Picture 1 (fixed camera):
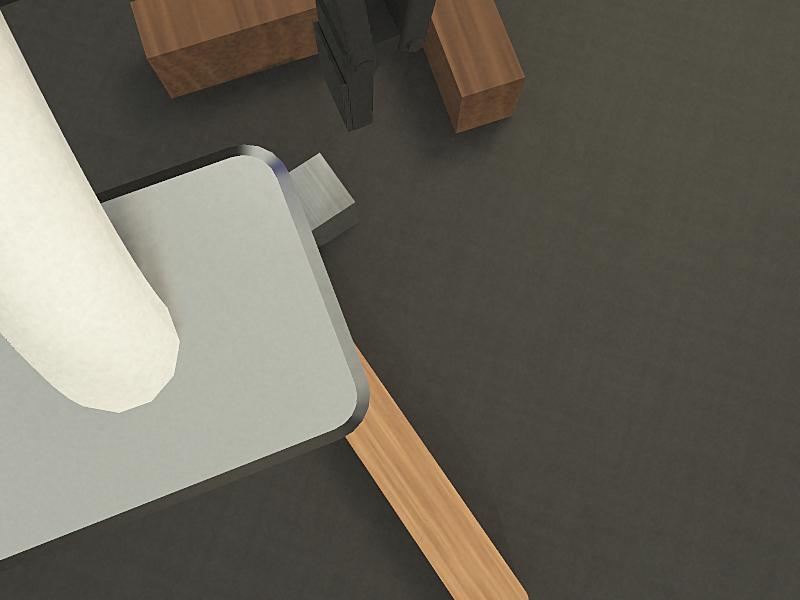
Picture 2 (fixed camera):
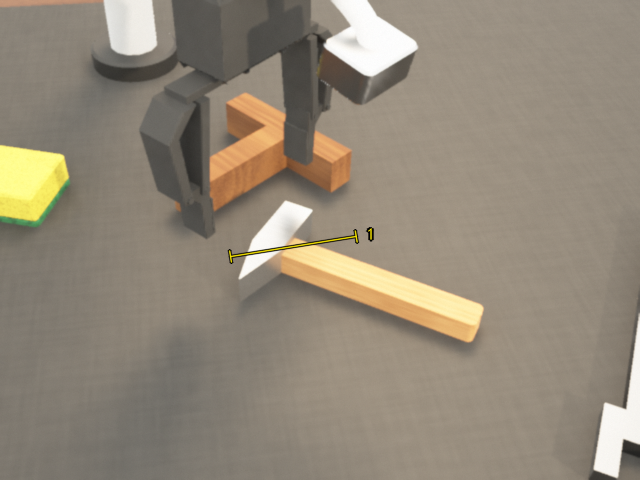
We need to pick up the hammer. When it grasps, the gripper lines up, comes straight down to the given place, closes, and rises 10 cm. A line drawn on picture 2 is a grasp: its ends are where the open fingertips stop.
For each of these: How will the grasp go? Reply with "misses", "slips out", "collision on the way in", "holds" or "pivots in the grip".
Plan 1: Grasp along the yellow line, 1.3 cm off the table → holds
